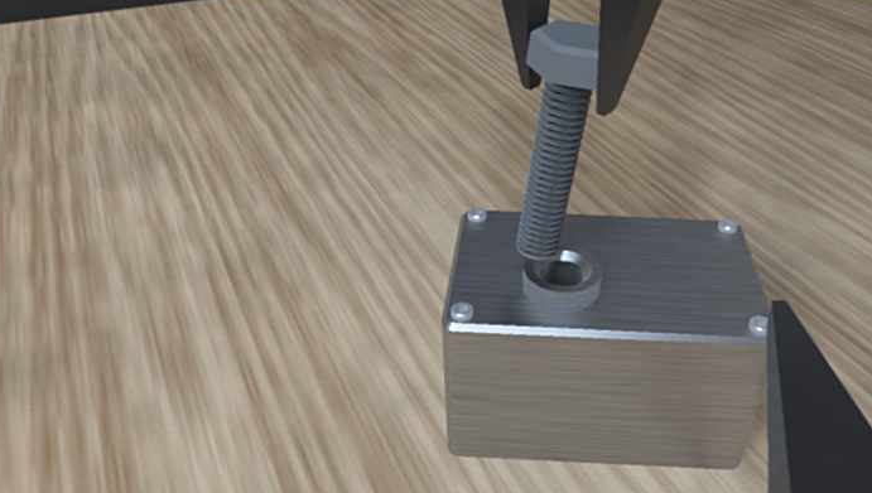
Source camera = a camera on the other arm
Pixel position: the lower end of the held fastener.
(536, 248)
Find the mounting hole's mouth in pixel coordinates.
(562, 267)
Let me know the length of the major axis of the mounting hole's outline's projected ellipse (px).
45 px
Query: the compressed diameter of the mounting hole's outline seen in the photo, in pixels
27 px
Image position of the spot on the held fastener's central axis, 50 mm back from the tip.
(570, 78)
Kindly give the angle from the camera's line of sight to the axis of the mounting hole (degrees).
53 degrees
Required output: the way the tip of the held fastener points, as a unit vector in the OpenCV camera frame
[-0.14, 0.78, 0.61]
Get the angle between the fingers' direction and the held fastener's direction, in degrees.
7 degrees
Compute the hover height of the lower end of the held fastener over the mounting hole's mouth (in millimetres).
4 mm
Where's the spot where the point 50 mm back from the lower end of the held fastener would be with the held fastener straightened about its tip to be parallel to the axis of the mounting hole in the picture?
(545, 75)
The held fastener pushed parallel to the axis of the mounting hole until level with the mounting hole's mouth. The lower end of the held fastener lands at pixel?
(536, 261)
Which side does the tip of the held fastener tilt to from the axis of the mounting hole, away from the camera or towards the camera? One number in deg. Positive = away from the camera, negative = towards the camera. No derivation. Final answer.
0
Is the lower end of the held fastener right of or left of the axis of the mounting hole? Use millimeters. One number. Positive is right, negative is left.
-8
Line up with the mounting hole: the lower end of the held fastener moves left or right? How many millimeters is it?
right, 8 mm
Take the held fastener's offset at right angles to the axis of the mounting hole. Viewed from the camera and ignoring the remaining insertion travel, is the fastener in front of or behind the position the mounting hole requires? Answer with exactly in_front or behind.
behind
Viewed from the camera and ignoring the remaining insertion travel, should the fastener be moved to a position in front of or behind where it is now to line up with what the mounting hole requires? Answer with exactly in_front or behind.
in_front
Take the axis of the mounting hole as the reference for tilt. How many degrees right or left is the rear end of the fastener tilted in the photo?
7° right.
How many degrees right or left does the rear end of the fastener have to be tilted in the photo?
7° left.
